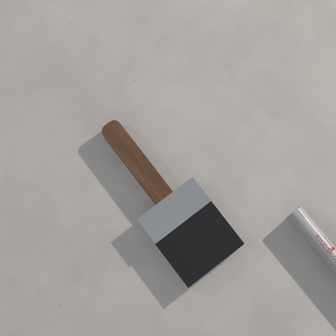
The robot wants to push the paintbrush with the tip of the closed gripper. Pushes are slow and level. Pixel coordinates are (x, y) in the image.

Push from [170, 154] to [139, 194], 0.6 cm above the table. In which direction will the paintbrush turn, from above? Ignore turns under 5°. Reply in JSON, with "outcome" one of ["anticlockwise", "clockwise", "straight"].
{"outcome": "anticlockwise"}
